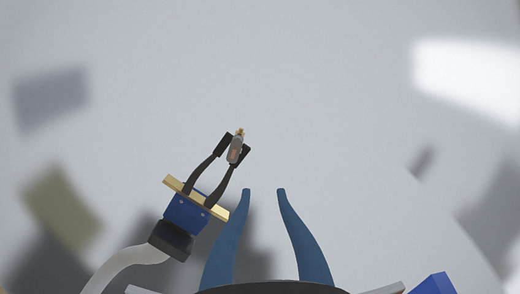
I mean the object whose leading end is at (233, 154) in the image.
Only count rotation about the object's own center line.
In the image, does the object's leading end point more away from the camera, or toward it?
toward

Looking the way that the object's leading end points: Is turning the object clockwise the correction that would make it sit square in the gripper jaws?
no
